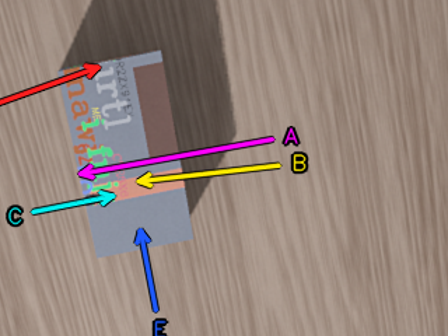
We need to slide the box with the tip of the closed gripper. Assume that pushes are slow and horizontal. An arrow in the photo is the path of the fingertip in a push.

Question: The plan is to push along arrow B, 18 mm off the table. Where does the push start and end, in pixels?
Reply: From (278, 165) to (139, 181)

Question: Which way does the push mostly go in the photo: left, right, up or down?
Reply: left

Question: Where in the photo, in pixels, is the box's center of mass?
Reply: (126, 153)

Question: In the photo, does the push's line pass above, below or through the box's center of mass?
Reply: Below it

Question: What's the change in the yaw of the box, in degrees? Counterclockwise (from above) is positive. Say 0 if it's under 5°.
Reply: -23
